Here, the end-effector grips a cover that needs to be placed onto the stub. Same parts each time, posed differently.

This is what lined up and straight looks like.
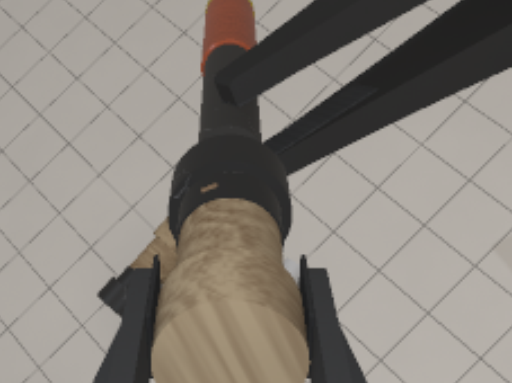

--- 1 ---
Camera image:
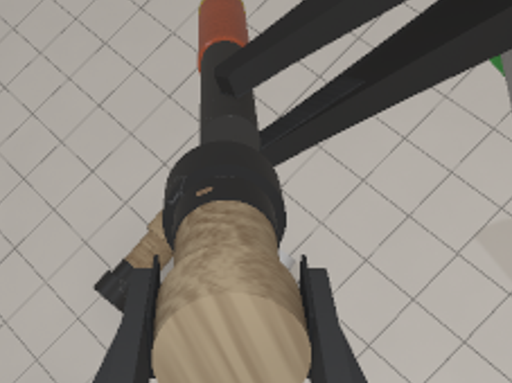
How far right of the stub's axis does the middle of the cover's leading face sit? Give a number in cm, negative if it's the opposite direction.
-0.23
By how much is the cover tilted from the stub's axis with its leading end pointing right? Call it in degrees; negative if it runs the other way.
0
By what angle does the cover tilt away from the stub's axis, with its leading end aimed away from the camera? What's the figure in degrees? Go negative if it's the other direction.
+2
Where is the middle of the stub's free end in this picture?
(229,143)
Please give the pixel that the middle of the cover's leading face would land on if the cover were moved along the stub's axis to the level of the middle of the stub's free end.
(220,138)

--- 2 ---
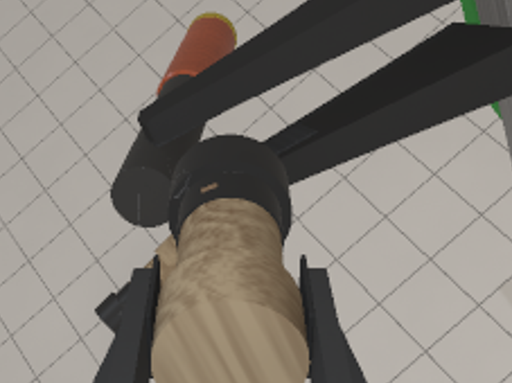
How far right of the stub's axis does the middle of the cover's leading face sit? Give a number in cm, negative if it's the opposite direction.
+1.81
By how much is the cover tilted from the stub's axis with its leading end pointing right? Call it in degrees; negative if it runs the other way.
-6
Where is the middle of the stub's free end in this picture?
(144,198)
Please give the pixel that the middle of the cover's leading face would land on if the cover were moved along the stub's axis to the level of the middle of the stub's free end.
(231,182)

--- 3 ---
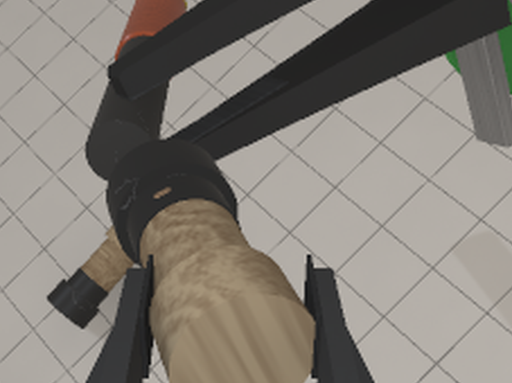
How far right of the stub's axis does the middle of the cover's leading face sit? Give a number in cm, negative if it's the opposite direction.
+1.16
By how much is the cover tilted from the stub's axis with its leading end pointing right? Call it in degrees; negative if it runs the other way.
-16
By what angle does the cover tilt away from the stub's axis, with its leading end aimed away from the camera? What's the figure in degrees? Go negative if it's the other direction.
+5
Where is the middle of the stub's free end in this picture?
(120,153)
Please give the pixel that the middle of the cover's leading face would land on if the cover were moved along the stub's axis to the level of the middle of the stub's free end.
(167,176)

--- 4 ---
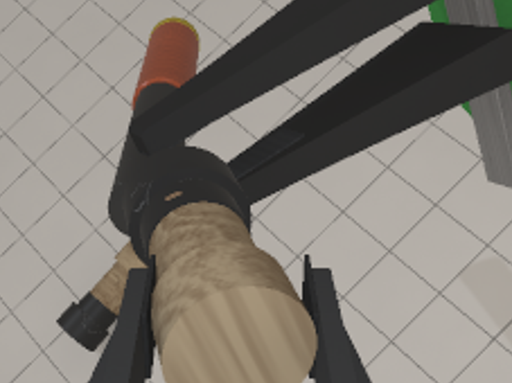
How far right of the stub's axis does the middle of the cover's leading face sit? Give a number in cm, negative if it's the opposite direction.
+0.86
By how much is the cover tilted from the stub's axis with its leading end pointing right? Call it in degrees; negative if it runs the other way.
-11
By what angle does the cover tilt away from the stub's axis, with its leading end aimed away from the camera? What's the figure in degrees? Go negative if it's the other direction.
+6
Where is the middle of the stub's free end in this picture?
(142,210)
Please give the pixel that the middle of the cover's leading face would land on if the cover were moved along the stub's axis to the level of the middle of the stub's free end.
(182,194)

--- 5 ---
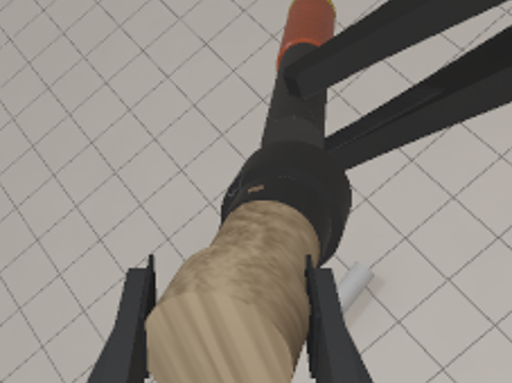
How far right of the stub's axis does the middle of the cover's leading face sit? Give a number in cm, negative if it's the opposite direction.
+0.21
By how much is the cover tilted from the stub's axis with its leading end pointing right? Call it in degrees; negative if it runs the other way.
+9
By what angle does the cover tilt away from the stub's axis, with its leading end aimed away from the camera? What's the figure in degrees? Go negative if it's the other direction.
0
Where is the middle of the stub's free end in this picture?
(292,146)
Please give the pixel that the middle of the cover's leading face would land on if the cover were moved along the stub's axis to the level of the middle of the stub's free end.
(300,145)

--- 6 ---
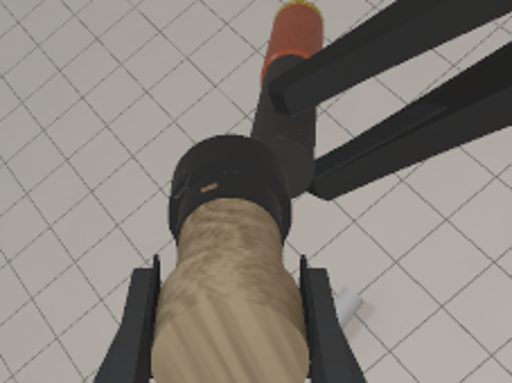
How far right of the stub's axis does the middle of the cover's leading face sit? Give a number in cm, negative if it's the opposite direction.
-1.00
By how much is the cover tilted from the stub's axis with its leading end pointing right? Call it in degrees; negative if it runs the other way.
-7
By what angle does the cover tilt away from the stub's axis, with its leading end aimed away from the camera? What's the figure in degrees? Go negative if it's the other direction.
-1
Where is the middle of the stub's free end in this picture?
(278,169)
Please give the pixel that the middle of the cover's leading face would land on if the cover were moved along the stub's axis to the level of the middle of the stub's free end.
(231,182)

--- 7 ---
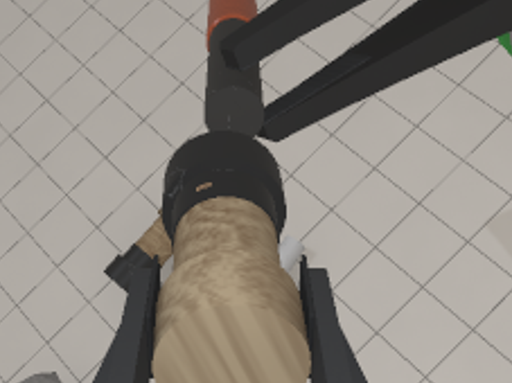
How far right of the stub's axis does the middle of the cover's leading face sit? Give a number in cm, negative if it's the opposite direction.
-0.28
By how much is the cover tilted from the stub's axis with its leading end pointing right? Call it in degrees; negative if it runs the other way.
-2
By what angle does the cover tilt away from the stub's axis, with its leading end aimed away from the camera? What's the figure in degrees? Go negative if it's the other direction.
-2
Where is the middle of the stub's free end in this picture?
(234,116)
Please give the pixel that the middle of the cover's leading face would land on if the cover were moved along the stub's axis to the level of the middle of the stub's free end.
(223,120)
